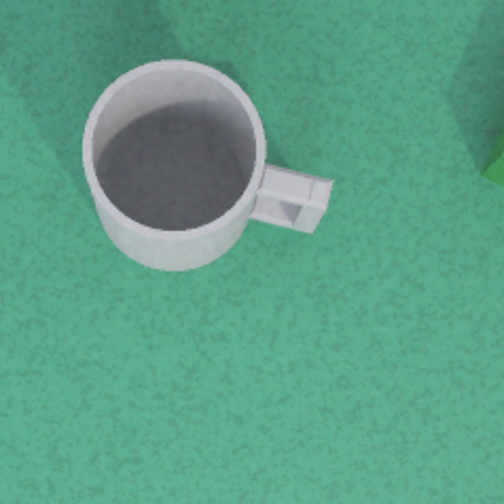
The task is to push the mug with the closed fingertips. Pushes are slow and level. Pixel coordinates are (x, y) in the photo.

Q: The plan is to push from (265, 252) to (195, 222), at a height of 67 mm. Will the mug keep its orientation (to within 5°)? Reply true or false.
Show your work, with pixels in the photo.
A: In the photo, it goes mostly left.
The center of mass is at (189, 178). Projected to the push's height, it's at (189, 169).
The push's line passes below the center of mass.
Pushing left, below the center of mass, turns it clockwise.
Answer: false
